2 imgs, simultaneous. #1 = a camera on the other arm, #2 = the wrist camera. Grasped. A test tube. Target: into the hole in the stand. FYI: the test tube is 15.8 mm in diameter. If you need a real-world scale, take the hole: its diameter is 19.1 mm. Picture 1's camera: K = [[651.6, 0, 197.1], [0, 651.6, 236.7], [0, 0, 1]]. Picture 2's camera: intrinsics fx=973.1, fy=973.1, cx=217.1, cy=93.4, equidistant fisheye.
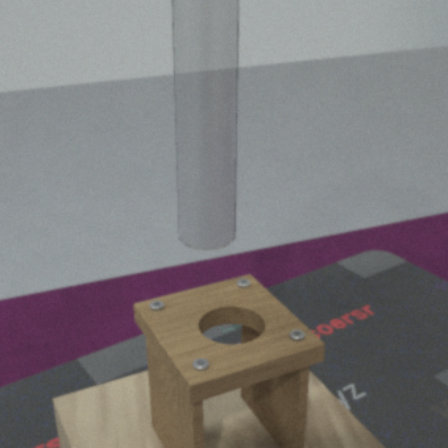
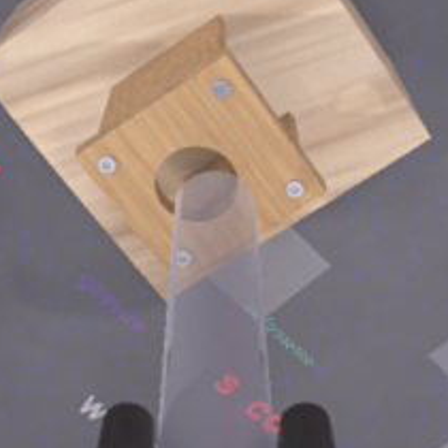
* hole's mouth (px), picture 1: [231, 324]
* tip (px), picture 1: [206, 238]
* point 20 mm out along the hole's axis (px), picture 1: [231, 263]
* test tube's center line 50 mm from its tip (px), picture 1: [205, 52]
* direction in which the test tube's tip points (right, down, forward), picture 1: [0.01, 0.89, 0.45]
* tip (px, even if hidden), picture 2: [214, 204]
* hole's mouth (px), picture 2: [196, 184]
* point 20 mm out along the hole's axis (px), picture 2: [194, 225]
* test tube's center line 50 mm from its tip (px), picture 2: [215, 349]
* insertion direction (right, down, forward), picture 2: [0.00, -0.34, 0.94]
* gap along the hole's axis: 2.50 cm
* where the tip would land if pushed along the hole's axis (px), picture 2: [215, 154]
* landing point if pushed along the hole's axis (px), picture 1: [208, 314]

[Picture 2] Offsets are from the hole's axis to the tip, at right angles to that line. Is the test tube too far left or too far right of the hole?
right

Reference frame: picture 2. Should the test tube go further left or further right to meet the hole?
left

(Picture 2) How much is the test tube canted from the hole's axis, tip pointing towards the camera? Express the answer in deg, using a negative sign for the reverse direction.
0

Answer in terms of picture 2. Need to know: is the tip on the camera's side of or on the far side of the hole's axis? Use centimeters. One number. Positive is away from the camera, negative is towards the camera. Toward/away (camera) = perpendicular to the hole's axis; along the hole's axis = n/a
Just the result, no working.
-0.76

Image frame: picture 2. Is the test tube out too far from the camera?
No
